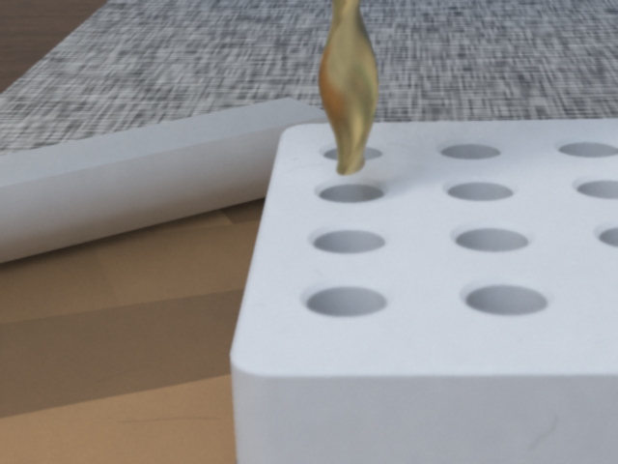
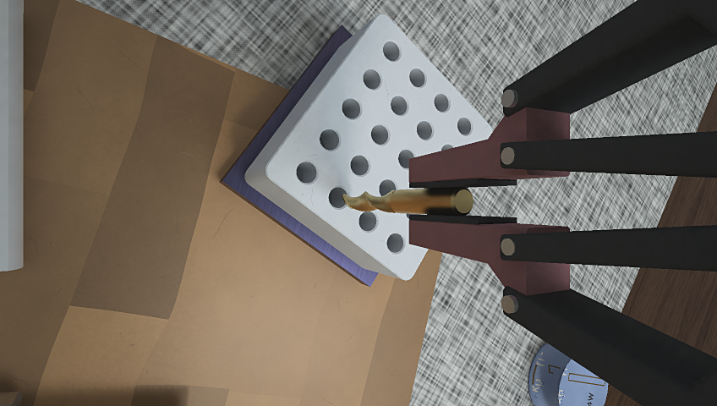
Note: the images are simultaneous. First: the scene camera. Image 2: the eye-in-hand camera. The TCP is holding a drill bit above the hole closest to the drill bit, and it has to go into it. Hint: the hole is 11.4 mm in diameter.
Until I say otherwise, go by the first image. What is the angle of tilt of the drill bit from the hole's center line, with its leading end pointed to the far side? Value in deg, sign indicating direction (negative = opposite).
+1
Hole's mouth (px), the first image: [351, 189]
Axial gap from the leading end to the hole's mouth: 5.7 mm
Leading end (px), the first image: [350, 165]
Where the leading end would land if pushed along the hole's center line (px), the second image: [344, 201]
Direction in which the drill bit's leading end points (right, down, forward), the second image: [-0.45, 0.00, 0.89]

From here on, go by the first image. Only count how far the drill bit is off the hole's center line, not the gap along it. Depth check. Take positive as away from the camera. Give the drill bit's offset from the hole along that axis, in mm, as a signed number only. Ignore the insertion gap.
-3.7

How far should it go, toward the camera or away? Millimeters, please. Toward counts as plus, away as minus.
-3.7 mm
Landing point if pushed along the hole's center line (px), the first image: [351, 197]
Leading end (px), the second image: [348, 201]
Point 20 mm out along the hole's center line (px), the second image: [355, 196]
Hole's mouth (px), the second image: [338, 197]
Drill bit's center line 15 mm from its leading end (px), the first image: [348, 80]
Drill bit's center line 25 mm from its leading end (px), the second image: [371, 201]

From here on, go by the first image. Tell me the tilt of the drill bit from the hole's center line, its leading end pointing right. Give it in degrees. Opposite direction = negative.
0

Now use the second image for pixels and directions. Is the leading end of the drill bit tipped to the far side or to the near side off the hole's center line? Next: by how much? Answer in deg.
0°

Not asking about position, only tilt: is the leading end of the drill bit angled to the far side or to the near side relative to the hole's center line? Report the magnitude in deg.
0°

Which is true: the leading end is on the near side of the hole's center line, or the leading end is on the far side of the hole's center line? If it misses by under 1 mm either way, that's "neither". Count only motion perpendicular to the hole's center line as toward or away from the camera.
Far side
